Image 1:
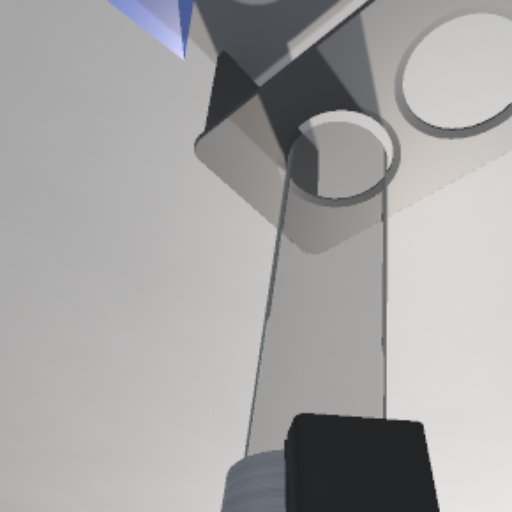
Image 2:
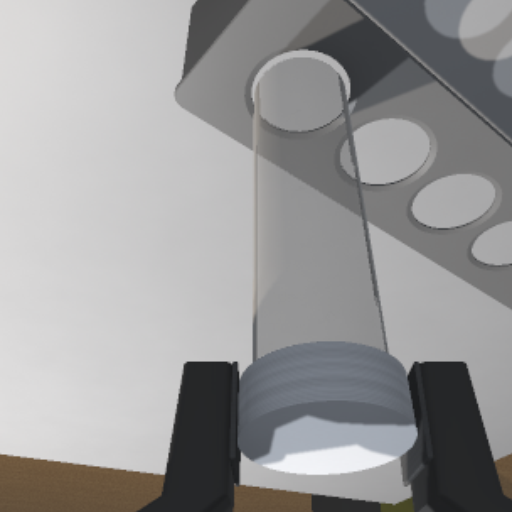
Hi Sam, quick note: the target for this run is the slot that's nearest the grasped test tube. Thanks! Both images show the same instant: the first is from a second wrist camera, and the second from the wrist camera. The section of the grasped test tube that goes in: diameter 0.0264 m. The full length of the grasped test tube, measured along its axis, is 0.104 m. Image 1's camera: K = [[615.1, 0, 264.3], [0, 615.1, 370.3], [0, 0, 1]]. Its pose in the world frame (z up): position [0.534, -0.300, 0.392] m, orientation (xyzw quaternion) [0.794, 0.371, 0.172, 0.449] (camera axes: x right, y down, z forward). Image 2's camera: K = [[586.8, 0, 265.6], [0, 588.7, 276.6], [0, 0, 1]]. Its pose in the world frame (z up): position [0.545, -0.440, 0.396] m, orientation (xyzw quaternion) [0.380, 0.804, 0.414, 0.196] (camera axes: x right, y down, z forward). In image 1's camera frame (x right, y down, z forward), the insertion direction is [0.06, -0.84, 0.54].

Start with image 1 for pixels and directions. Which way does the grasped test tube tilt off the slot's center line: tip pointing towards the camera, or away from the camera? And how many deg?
away, 1.4 degrees

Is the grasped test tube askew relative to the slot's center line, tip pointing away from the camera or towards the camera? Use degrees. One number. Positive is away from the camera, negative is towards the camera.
1.4

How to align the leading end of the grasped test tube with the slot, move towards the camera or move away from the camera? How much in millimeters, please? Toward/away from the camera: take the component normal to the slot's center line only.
towards, 0.3 mm

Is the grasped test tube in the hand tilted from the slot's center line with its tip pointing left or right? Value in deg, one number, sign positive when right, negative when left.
3.0

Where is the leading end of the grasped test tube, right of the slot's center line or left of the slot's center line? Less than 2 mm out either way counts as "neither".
neither
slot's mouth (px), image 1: x=338, y=160
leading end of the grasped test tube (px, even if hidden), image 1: x=337, y=163
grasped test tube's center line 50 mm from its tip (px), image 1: x=326, y=308
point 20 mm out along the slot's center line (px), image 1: x=338, y=213
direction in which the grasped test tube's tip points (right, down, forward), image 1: [0.11, -0.83, 0.55]
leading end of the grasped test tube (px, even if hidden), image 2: x=299, y=97
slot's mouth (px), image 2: x=301, y=96
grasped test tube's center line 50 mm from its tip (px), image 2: x=309, y=222
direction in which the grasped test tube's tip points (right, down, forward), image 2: [-0.01, -0.78, 0.63]
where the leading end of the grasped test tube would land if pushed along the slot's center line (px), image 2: x=299, y=95
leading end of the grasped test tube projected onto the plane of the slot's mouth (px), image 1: x=337, y=161
